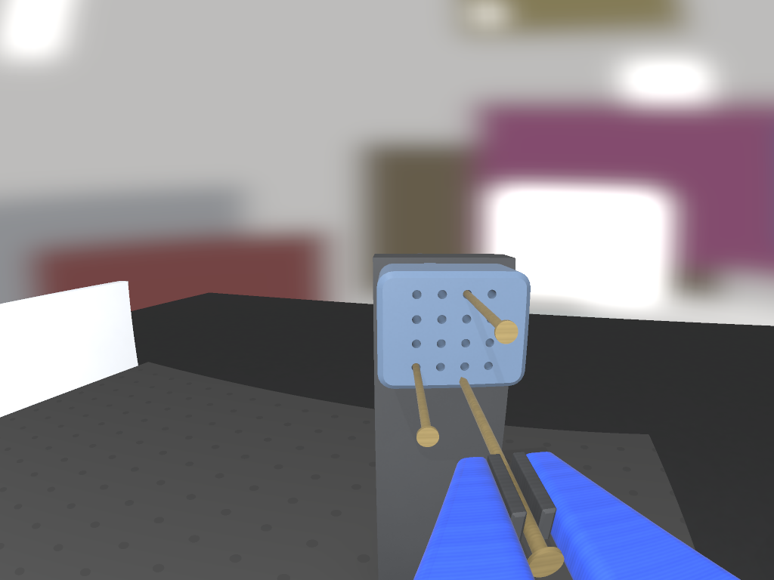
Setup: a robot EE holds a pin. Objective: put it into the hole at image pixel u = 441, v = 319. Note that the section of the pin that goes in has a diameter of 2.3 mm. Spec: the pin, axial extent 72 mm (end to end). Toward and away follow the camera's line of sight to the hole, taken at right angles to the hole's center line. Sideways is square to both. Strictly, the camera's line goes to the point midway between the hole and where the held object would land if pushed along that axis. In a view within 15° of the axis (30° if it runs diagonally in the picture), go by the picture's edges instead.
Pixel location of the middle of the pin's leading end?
(461, 377)

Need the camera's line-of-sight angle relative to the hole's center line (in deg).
15

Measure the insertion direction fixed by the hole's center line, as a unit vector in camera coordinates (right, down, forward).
[0.01, -0.16, 0.99]

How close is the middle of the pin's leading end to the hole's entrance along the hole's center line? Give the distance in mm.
Can't tell exactly when looking along the axis: roughly 12 to 26 mm. A side view would settle it.

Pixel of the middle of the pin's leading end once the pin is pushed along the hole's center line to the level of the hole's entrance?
(451, 355)

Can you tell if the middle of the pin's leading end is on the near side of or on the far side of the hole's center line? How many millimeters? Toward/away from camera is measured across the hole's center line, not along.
12.4 mm to the far side

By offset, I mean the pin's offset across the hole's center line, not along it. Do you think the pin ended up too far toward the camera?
No

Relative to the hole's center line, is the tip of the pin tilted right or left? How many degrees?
0°
